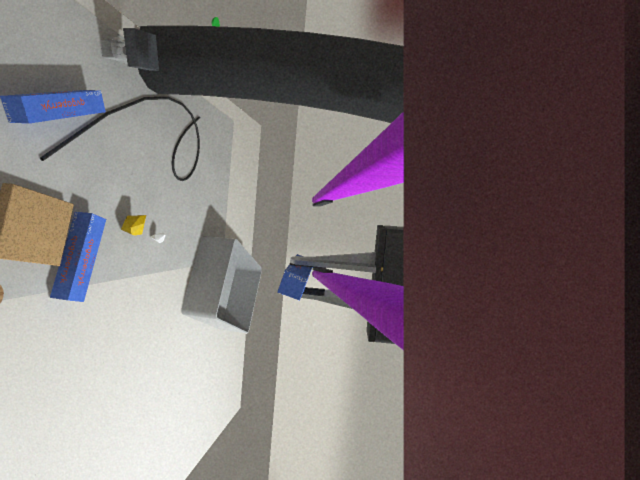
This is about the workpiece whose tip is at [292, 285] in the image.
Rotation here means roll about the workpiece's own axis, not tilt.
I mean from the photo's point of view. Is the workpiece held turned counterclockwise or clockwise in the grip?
Clockwise
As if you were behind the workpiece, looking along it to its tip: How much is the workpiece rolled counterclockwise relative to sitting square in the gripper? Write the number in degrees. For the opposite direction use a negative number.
15.4
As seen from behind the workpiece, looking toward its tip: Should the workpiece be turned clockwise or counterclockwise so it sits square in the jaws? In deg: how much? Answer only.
15.4° clockwise
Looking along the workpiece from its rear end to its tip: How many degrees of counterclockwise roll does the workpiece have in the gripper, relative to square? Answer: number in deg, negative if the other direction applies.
15.4
